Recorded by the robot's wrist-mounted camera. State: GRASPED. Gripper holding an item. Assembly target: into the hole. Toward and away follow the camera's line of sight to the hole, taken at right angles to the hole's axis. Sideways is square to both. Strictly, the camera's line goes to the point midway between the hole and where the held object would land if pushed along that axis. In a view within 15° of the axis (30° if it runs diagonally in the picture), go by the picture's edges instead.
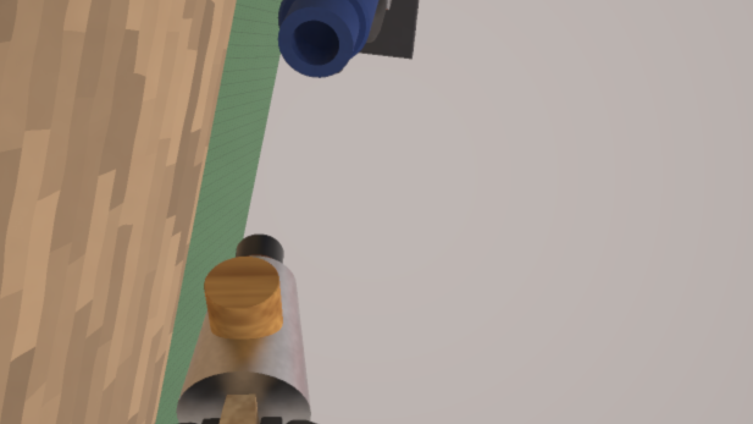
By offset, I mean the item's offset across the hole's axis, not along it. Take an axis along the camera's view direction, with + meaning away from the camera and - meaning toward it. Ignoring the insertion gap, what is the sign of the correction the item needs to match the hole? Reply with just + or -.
-
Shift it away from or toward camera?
Toward
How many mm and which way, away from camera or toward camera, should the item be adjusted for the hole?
17 mm toward the camera.
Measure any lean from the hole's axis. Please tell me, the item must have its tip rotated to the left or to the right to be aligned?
To the right.
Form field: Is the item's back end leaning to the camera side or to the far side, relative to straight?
The back end leans 3° to the far side.
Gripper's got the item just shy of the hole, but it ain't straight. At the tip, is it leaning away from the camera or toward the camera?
Toward
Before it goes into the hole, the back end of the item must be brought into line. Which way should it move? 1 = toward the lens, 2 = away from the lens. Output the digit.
1
